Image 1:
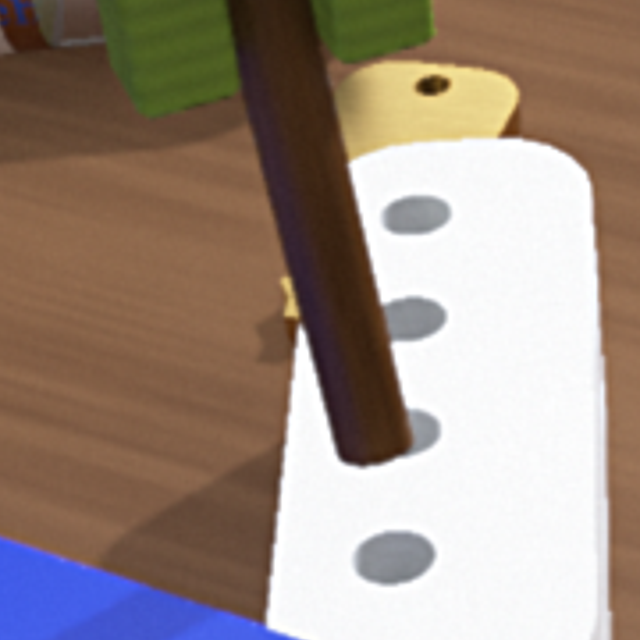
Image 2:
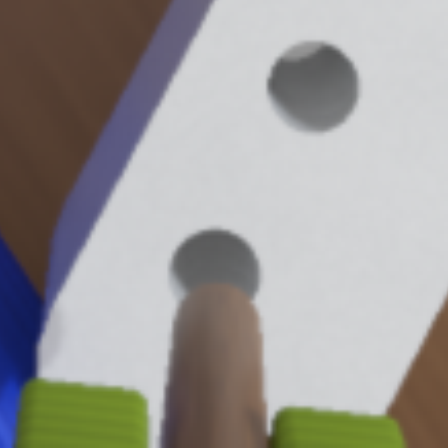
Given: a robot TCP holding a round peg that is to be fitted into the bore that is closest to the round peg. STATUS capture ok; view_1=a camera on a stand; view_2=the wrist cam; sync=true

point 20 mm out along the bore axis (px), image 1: (361, 338)
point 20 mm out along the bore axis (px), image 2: (225, 383)
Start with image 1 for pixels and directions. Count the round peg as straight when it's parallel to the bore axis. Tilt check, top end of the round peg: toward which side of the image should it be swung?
Right
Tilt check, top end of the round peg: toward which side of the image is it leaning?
Left
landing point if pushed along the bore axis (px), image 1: (391, 558)
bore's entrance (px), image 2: (214, 275)
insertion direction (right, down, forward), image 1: [0.07, 0.67, 0.74]
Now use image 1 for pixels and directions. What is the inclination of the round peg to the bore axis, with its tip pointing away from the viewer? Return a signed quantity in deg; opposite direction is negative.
-6
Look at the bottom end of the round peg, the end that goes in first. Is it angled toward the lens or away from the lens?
toward
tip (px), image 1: (374, 445)
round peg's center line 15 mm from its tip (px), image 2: (215, 385)
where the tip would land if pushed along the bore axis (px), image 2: (211, 274)
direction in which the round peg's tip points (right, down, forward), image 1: [0.17, 0.73, 0.66]
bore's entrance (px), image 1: (393, 557)
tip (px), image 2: (216, 329)
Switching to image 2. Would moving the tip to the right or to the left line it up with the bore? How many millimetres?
0 mm
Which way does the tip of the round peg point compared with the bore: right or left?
Right
